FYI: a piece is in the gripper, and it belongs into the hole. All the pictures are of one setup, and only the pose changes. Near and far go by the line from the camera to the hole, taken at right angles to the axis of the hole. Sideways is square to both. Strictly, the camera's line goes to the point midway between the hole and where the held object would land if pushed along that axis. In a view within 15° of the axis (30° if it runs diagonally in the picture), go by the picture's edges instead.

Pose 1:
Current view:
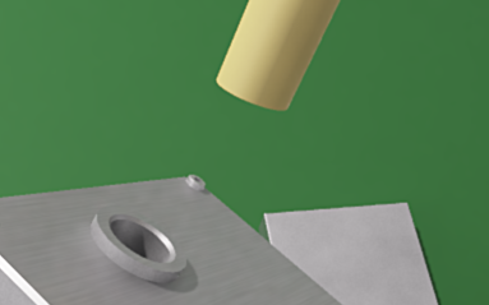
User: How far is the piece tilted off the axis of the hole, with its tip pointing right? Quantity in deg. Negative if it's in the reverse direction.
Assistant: 9

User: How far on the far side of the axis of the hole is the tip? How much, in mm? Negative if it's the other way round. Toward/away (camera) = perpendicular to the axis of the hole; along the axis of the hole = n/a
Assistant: -0.8

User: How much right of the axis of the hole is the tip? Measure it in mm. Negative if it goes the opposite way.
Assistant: 3.4

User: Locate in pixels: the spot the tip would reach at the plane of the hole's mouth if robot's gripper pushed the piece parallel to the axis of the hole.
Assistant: [153, 246]

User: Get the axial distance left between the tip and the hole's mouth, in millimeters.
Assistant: 41.5 mm

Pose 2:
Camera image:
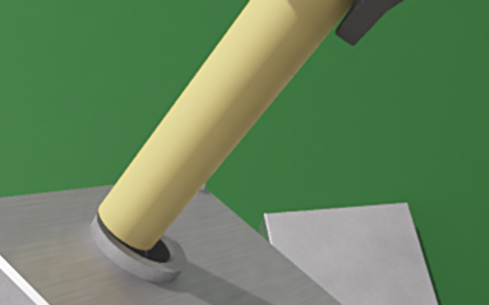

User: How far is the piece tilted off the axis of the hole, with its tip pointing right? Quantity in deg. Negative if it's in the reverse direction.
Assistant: -6

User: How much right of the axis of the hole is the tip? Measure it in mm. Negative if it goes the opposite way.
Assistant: -4.8

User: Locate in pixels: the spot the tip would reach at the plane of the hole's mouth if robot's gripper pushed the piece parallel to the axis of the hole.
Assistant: [124, 229]

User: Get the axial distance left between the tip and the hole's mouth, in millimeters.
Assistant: 1.0 mm

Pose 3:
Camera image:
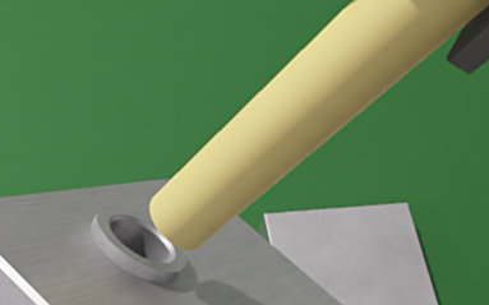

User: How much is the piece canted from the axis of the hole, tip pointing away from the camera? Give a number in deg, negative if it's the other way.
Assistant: 13

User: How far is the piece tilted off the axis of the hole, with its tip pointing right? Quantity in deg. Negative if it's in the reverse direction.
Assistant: -12

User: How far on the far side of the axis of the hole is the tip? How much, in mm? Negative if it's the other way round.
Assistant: -0.6

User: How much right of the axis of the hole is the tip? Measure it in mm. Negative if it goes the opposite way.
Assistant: 4.9

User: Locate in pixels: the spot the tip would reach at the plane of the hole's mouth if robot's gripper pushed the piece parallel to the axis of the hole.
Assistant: [158, 249]

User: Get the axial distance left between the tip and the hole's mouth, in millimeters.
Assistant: 8.6 mm

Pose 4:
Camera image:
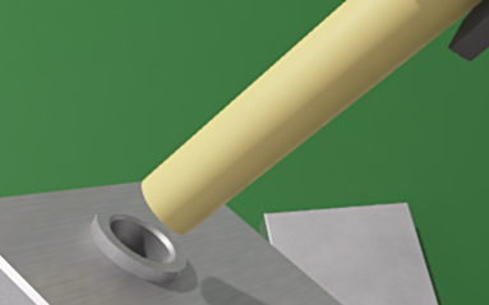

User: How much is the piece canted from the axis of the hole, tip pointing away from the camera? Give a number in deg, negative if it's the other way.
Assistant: 1

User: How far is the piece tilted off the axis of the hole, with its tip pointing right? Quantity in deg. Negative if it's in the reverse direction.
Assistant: -17

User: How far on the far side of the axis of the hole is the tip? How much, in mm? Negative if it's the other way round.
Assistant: -1.5

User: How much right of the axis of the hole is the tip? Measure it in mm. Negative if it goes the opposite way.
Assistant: 0.8

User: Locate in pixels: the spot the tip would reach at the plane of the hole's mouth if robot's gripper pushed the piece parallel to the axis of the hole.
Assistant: [143, 241]

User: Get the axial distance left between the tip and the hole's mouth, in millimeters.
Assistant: 10.5 mm

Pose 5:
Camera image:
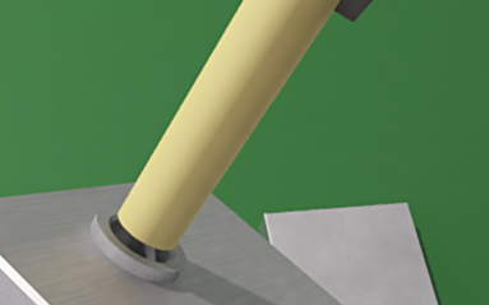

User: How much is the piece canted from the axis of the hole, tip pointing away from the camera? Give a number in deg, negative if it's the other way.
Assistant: 0

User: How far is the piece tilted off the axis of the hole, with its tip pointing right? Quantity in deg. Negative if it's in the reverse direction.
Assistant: 0

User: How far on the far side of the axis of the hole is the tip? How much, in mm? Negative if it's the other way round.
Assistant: -0.1

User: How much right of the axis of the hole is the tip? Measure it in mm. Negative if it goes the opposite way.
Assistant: -0.2

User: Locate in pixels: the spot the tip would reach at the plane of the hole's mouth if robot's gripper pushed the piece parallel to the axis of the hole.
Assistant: [141, 237]

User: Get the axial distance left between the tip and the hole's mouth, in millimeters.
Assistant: 2.8 mm

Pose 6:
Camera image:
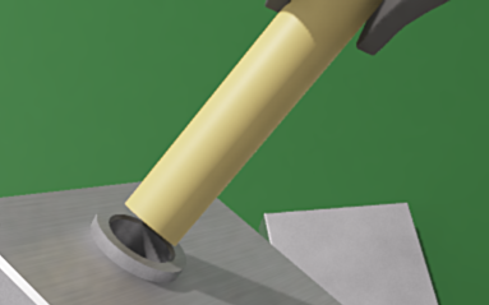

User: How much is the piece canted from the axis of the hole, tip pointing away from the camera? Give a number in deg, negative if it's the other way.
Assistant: -21

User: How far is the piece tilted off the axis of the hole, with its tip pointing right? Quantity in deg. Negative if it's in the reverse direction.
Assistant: -8

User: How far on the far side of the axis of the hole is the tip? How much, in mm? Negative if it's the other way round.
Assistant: 1.9

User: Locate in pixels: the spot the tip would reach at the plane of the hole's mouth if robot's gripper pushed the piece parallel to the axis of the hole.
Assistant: [143, 235]

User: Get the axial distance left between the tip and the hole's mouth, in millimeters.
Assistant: 3.2 mm

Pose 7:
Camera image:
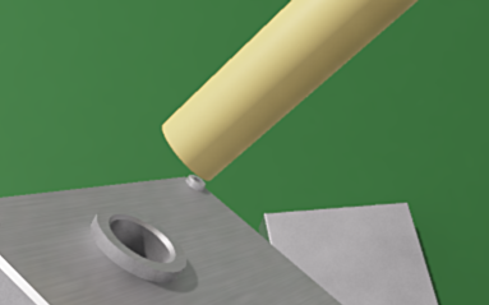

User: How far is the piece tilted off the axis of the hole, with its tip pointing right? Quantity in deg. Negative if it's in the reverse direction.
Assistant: -16

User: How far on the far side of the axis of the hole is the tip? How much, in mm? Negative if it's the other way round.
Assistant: -2.5

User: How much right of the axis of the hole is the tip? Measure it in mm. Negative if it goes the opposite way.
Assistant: -1.7

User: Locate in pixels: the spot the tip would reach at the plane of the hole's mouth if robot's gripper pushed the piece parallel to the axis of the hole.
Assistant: [134, 237]

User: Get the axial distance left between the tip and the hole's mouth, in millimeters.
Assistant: 24.4 mm

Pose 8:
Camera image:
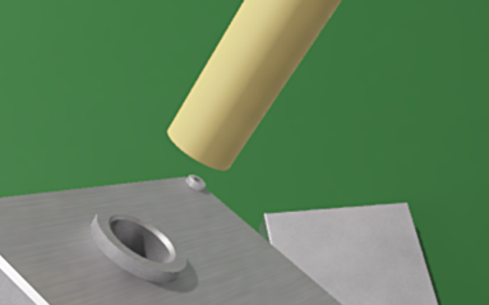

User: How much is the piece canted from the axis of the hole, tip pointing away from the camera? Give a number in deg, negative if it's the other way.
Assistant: 0

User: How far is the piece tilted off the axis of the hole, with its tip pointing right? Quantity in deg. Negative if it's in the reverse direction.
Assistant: 0

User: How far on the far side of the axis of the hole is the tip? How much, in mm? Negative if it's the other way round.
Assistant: 0.0

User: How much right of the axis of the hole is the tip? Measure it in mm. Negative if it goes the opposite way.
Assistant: 0.0

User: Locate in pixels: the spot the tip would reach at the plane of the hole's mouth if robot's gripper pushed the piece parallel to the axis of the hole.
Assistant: [142, 238]

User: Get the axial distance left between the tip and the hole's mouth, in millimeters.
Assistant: 25.6 mm
